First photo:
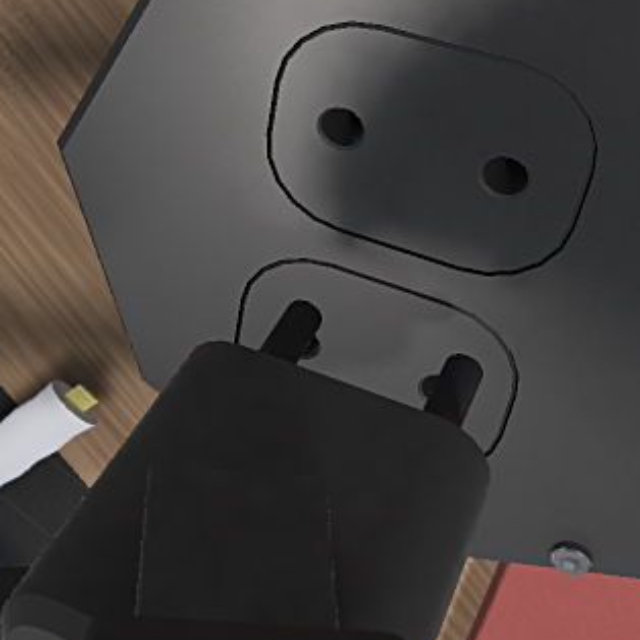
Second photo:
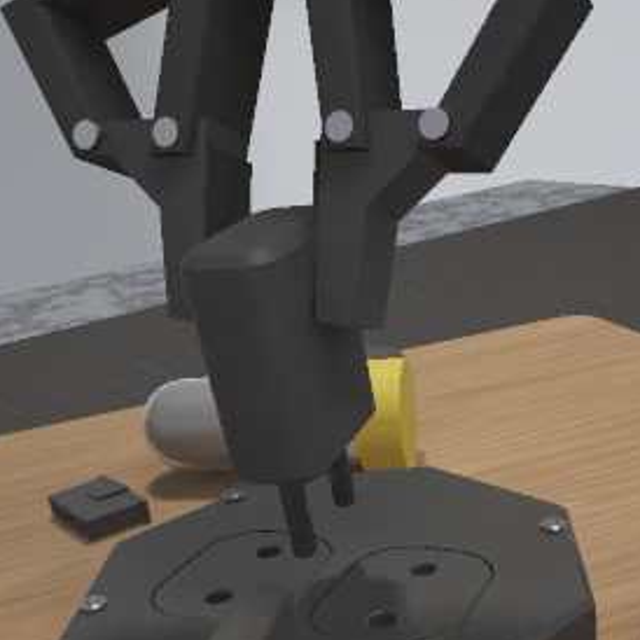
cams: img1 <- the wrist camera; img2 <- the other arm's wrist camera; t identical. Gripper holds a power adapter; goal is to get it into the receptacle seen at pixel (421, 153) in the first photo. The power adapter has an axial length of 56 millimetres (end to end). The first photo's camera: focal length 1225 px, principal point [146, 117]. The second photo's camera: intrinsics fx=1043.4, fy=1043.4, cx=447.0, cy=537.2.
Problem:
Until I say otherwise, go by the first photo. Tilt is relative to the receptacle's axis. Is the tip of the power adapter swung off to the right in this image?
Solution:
Yes.
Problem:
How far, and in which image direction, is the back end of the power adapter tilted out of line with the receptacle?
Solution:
4° to the left
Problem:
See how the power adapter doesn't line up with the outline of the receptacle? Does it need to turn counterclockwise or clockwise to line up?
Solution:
clockwise
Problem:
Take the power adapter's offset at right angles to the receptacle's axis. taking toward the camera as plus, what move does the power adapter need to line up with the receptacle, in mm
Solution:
+19 mm
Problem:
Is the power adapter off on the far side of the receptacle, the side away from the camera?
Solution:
Yes
